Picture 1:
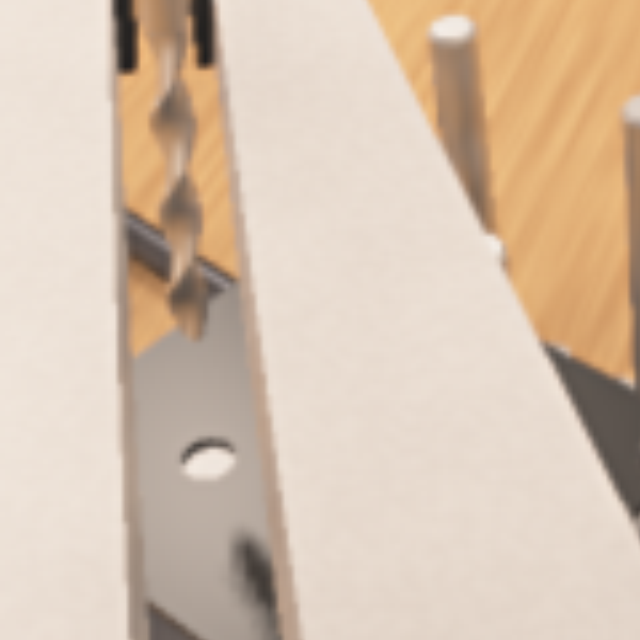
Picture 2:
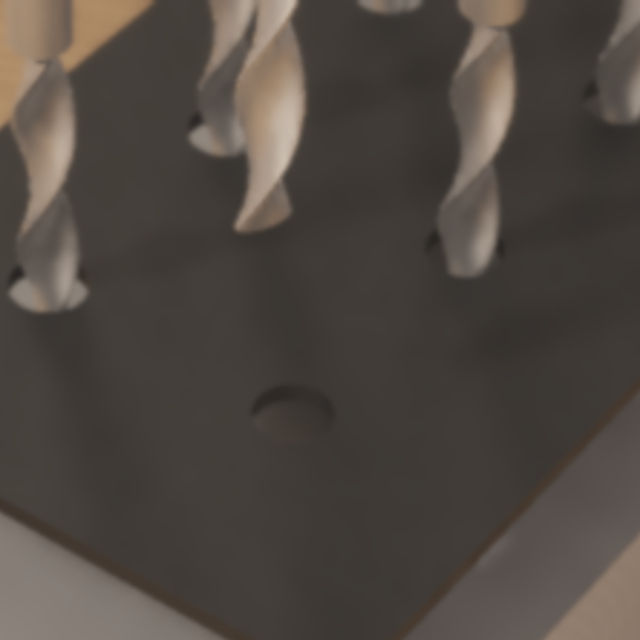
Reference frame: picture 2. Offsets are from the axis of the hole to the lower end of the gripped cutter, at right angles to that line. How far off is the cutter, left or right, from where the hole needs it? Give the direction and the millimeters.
2.6 mm left
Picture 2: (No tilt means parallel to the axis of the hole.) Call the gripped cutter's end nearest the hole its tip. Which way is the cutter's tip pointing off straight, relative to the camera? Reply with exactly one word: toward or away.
toward
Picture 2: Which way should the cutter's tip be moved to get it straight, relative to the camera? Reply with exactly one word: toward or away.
away
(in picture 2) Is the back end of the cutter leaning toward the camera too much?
No
